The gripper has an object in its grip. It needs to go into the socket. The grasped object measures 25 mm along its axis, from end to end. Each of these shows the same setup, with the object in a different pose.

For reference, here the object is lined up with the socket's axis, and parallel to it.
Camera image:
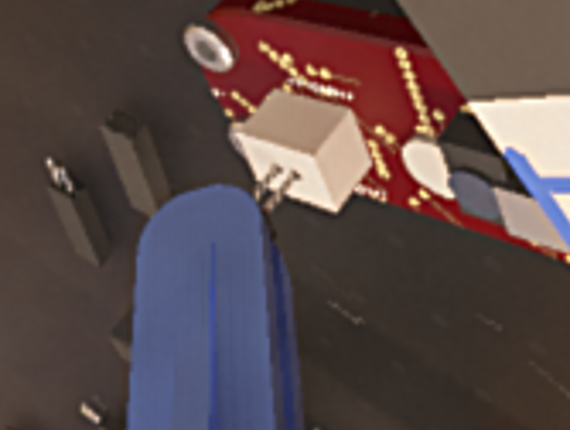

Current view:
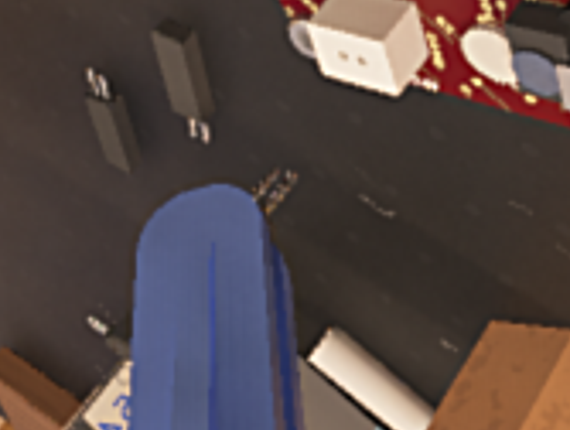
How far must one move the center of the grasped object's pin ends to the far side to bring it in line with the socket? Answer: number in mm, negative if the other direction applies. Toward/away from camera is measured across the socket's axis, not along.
1.7
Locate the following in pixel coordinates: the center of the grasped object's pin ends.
[284, 172]
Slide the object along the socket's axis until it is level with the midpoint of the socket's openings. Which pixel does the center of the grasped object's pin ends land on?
[370, 64]
